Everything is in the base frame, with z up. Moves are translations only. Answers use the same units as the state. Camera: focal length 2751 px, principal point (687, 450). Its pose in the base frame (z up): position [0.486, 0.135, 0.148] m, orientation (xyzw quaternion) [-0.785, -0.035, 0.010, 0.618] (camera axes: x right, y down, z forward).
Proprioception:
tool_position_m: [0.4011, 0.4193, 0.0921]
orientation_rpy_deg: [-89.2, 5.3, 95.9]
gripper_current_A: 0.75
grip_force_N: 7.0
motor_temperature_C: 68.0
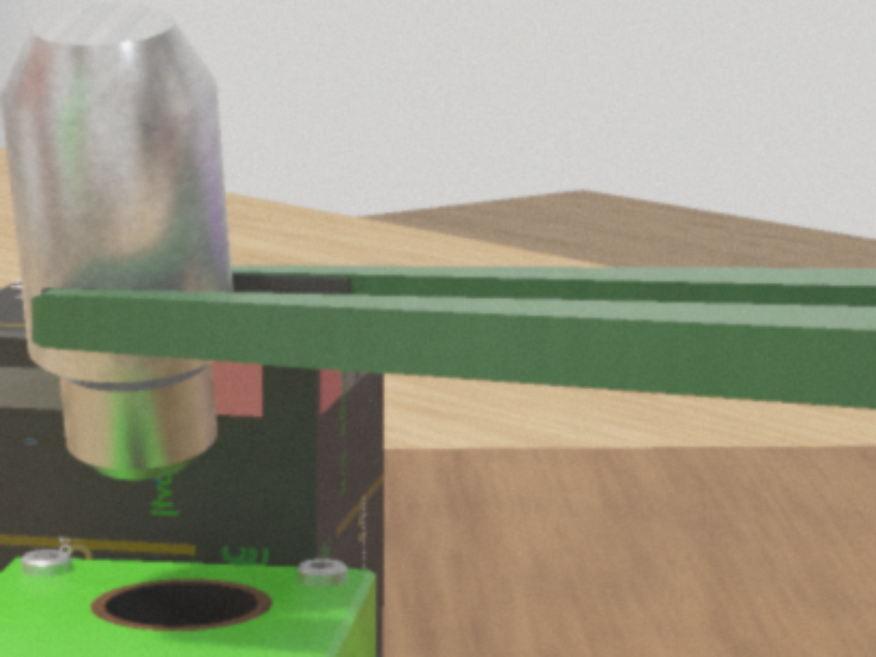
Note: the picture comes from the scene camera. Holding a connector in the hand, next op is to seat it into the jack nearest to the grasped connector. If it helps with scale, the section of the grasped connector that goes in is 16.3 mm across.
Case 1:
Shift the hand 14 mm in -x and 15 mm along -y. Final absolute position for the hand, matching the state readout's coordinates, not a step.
[0.3871, 0.4043, 0.0921]

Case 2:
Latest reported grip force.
7.0 N

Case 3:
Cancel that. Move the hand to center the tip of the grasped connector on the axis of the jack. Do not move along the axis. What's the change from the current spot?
[0.0039, 0.0003, 0.0000]
